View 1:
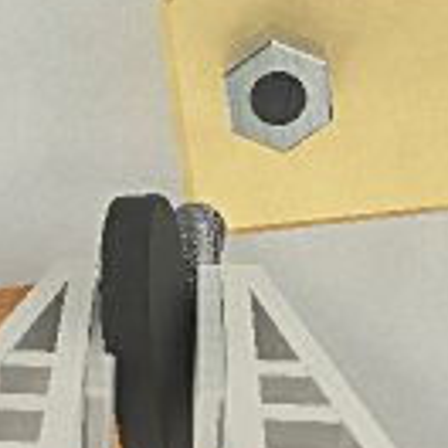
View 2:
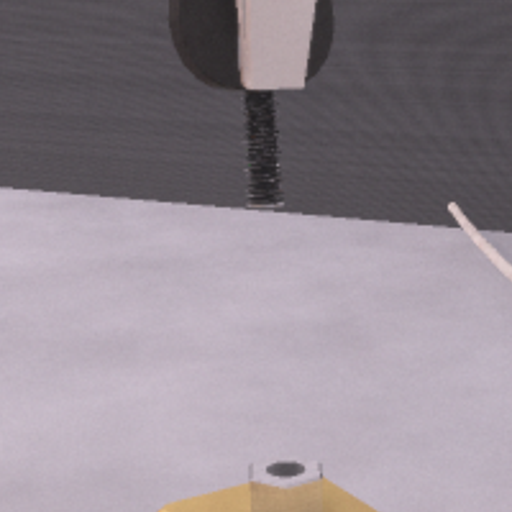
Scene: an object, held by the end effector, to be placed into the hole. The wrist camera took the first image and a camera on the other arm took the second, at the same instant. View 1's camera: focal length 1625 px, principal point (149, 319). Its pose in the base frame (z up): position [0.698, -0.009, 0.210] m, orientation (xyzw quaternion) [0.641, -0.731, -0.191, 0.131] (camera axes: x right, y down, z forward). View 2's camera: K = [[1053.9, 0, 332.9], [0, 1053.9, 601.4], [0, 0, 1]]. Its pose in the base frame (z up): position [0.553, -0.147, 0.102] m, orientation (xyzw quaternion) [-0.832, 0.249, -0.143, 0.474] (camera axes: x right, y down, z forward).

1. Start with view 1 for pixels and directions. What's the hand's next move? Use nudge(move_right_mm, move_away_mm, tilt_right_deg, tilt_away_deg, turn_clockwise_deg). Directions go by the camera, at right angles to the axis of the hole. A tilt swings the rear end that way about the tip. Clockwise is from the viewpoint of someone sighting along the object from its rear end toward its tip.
nudge(8.3, 1.3, 6, 0, 0)
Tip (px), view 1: (196, 229)
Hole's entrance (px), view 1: (278, 98)
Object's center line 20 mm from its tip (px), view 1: (165, 325)
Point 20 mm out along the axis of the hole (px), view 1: (281, 161)
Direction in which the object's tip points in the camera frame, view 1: [0.15, -0.44, 0.88]
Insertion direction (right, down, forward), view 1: [0.05, -0.45, 0.89]
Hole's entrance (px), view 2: (285, 469)
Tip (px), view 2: (265, 205)
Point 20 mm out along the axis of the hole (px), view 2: (283, 352)
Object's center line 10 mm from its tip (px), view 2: (261, 135)
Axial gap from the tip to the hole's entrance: 40.8 mm
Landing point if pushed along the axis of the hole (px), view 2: (273, 450)
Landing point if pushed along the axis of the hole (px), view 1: (205, 88)

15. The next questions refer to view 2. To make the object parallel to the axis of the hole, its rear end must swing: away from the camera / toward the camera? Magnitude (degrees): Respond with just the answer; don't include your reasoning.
5° toward

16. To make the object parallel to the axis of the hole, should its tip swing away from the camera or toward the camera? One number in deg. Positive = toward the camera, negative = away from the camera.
-5
